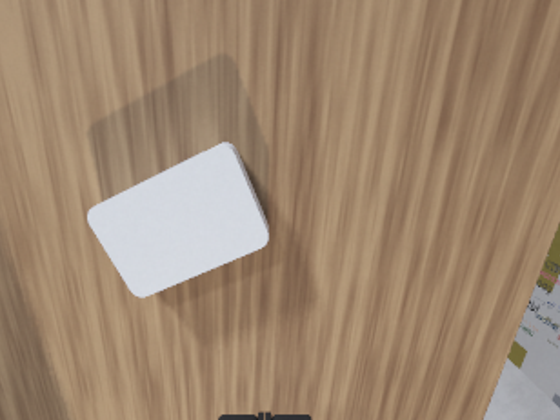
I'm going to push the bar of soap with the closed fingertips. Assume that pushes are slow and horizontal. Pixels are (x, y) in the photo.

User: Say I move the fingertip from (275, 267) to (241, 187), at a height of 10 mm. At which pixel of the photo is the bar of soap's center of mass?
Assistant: (182, 222)

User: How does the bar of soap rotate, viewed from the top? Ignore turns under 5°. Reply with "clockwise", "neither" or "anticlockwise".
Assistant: anticlockwise
